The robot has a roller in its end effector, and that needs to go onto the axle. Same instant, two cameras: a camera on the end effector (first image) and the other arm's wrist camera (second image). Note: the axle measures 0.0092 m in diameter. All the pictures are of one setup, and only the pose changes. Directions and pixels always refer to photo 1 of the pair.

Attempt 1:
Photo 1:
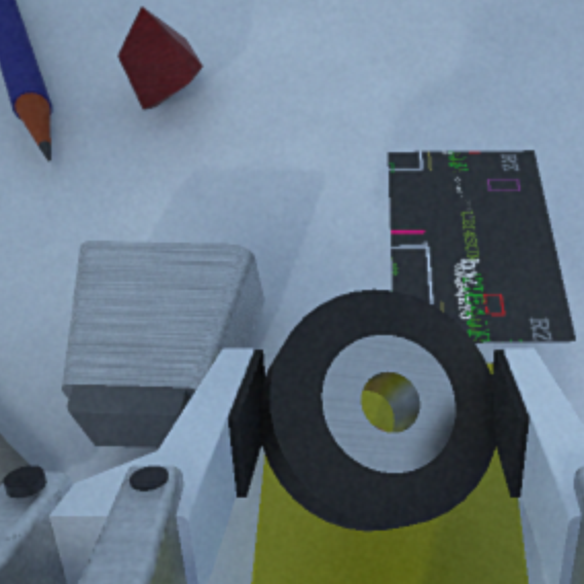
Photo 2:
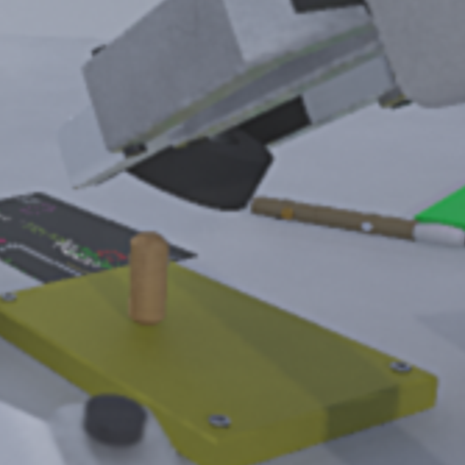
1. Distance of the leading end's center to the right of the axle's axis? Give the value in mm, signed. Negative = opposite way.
-0.5
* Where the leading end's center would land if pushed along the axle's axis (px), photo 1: (368, 459)
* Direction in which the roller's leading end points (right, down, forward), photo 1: [-0.32, 0.29, 0.90]

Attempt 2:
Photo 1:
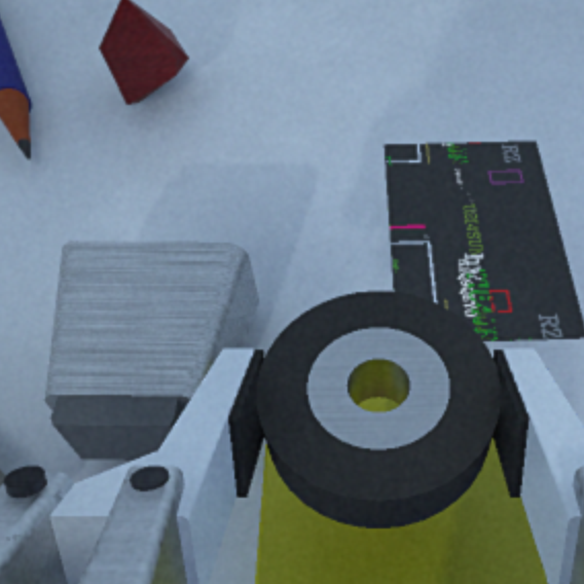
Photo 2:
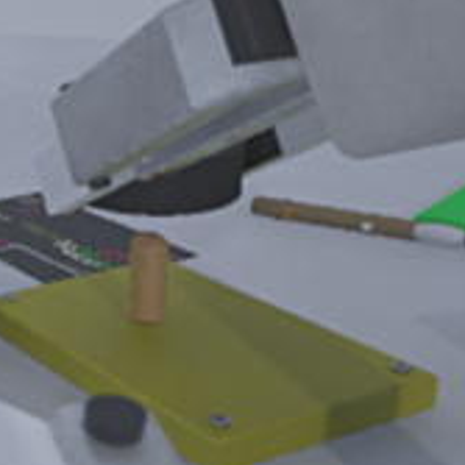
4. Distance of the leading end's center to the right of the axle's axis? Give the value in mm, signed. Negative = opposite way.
0.0
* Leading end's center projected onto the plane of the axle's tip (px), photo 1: (378, 448)
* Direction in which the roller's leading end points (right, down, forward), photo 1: [0.00, 0.56, 0.83]

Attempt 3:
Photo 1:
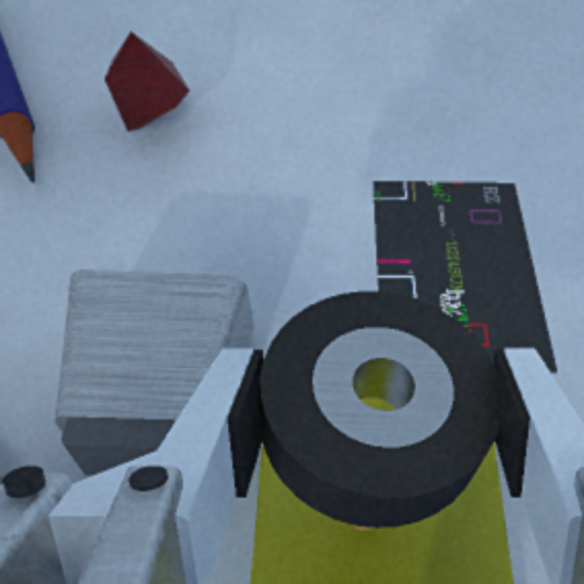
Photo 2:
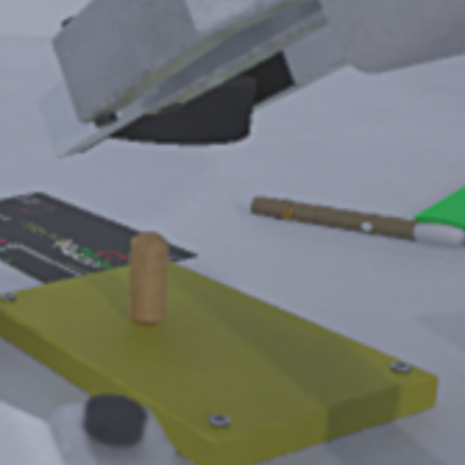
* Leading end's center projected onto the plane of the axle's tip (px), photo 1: (367, 482)
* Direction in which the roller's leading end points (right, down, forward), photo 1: [-0.15, 0.57, 0.81]

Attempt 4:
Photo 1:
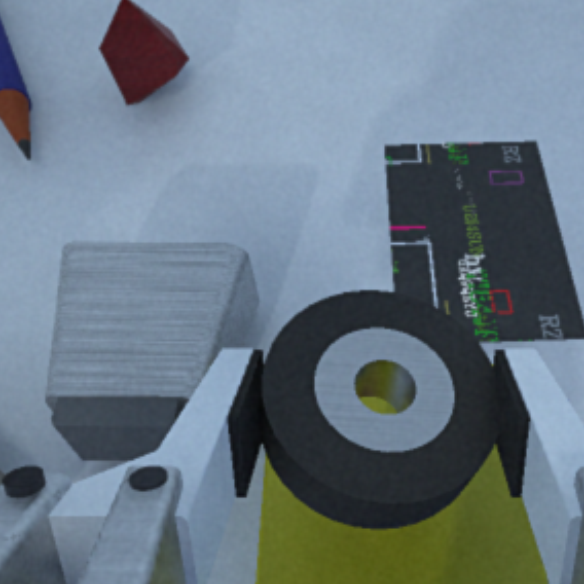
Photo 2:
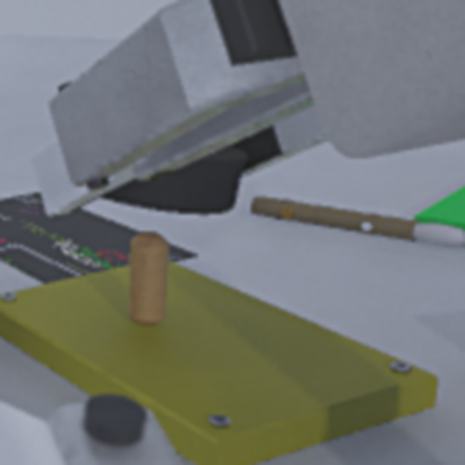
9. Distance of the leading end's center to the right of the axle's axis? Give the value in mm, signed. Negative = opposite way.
-1.4
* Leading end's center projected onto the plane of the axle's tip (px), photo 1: (372, 448)
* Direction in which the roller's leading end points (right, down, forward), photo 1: [-0.18, 0.53, 0.83]

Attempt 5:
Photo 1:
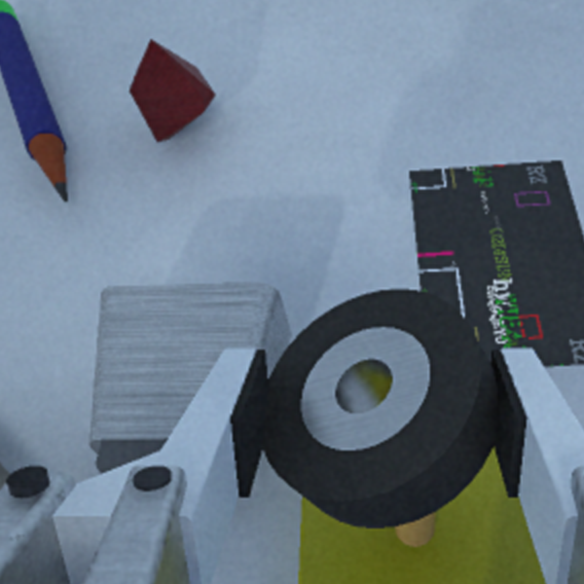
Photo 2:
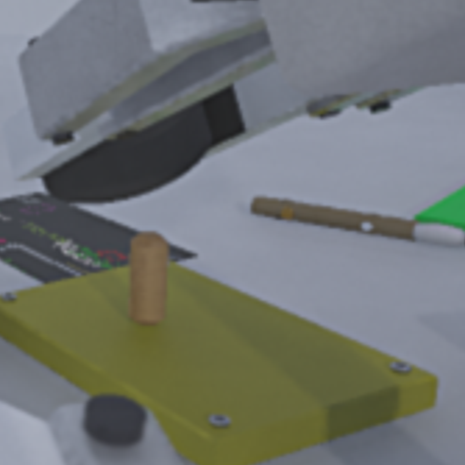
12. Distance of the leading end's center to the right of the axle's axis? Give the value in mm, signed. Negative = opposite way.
-3.2
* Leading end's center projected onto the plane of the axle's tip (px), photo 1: (396, 463)
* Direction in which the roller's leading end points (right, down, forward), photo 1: [0.40, 0.53, 0.74]
